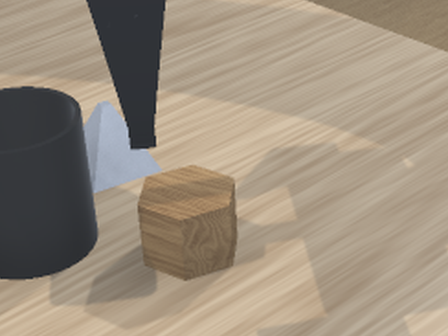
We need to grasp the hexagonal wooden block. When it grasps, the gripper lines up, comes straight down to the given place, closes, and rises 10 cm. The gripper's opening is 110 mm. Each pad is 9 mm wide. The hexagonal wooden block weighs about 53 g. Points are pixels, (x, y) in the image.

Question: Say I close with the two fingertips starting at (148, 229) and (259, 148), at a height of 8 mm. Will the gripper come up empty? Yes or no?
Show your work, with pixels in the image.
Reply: Way in: a finger hits the hexagonal wooden block at (142, 189).
Answer: Yes
